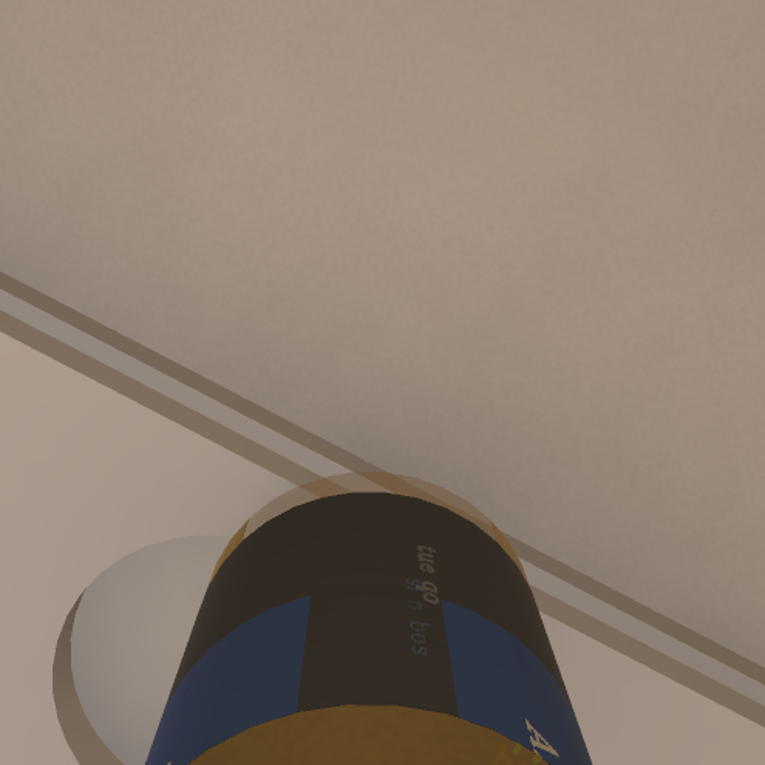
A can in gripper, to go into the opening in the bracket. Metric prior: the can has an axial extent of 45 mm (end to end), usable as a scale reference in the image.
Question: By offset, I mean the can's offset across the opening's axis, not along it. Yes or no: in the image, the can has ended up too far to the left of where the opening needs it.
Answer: No

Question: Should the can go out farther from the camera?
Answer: Yes

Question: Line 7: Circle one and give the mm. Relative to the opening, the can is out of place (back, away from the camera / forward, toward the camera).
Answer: Forward, toward the camera, 17 mm

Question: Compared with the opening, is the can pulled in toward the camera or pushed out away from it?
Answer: Pulled in

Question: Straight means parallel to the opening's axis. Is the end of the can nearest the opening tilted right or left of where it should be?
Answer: left

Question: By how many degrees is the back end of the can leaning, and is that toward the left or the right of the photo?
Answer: 3°, toward the right.

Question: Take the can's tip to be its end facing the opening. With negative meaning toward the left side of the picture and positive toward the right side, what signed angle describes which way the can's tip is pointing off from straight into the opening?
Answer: -3°
